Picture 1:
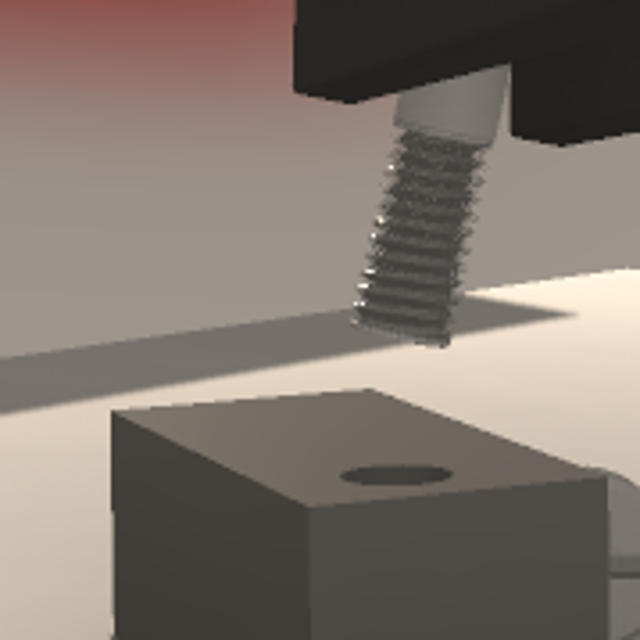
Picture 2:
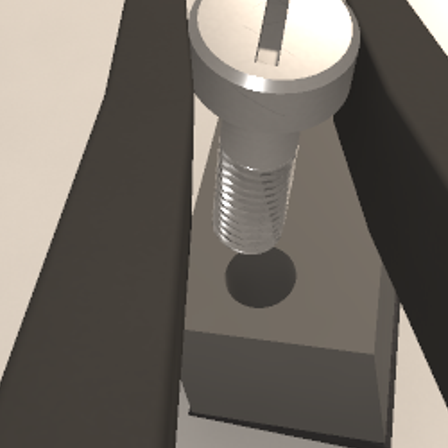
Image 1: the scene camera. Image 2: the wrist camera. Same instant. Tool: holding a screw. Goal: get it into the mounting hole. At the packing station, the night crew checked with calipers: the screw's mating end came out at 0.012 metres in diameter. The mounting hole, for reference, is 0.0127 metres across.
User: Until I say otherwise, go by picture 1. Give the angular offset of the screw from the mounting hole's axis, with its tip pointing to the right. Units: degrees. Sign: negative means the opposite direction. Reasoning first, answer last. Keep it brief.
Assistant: Tip at (399, 336)
20 mm back along its center line: (437, 159)
If it were straight, that would be at (397, 156)
The difference has a component of 40.5 px to the right
At about 9.01 px/mm, that's 40.5 / 9.01 = 4.5 mm
Its back end leans asin(4.5 / 20) = 13° that way, so its tip points to the left
Answer: -13
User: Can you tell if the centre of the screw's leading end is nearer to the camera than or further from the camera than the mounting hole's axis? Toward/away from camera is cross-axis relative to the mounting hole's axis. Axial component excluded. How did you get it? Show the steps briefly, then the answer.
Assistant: Picture 1: tip at (399, 336), mounting hole at (396, 475)
Picture 2: tip at (247, 224), mounting hole at (260, 275)
Let g be the gap along the axis, d the offset away from picture 1's camera, and s the offset to the right in picture 1
s ≈ 0.5 mm
In picture 1 it looks 15.2 mm out along the axis: 0.98 g + 0.19 d = 15.2
In picture 2 it looks -0.1 mm across the axis (right is positive): 0.69 d + 0.72 s = -0.1
Solving: g = 15.6 mm, d = -0.7 mm
Answer: Nearer
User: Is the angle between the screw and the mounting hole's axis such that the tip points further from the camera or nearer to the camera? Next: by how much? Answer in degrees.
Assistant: Nearer, 3°
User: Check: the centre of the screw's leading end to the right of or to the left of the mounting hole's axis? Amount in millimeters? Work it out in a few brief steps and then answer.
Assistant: Tip at (399, 336), mounting hole at (396, 475)
Gap along the axis ≈ 15.6 mm
Pushed straight in, it lands at (401, 476)
Its miss has a component of 4.3 px to the right
Scale that way ≈ 8.98 px/mm
Offset = 4.3 / 8.98 = 0.5 mm
Answer: Right, 0.5 mm
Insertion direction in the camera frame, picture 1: [0.01, 1.00, 0.05]
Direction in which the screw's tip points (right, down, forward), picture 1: [-0.21, 0.98, -0.01]
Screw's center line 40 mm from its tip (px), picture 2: (268, 63)
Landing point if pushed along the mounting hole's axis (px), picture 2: (260, 279)
